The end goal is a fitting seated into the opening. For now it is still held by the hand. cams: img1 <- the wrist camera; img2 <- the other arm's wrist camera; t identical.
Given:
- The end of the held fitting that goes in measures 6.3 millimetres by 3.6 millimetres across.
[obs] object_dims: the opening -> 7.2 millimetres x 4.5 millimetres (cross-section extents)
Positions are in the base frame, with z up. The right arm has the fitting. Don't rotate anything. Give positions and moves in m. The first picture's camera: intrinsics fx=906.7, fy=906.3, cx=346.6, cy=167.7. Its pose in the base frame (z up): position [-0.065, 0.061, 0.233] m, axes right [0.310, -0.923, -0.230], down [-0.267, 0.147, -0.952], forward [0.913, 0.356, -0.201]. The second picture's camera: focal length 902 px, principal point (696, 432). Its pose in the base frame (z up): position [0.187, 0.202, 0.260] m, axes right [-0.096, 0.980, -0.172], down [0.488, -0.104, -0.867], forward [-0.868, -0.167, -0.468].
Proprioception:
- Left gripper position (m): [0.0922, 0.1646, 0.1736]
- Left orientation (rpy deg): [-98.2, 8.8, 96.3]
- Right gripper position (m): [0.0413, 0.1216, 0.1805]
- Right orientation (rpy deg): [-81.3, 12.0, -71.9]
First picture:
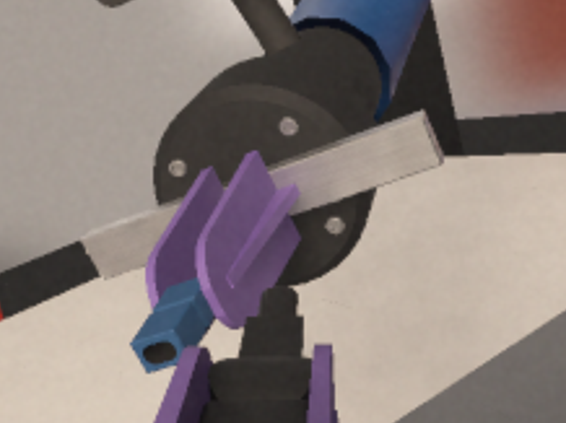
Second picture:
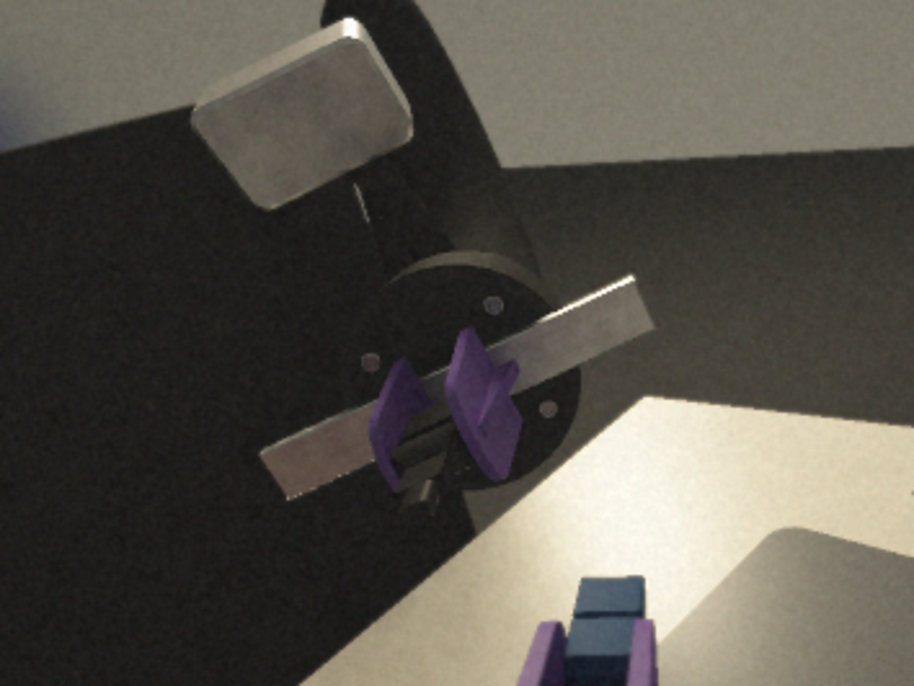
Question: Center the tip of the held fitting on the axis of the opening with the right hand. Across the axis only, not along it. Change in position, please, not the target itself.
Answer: [-0.0022, 0.0322, -0.0144]
